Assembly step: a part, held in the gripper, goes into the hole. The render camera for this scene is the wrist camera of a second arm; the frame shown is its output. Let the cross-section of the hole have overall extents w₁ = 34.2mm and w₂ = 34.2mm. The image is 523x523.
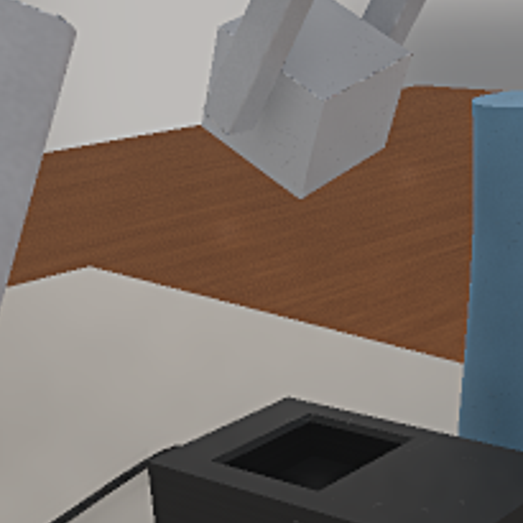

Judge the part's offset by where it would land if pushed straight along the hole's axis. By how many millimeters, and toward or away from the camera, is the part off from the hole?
5 mm away from the camera.
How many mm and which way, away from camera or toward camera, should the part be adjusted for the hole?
5 mm toward the camera.
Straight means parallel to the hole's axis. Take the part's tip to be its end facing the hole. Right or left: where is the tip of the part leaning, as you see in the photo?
left
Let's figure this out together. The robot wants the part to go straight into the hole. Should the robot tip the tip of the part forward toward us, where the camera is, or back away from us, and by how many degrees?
Forward toward us, 31 degrees.
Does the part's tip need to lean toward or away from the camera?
It needs to lean toward the camera.
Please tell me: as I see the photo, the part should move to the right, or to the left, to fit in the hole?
To the left
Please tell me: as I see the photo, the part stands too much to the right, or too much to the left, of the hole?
Too much to the right
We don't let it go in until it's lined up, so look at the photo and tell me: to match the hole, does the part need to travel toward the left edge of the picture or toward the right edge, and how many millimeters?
Toward the left edge, 2 mm
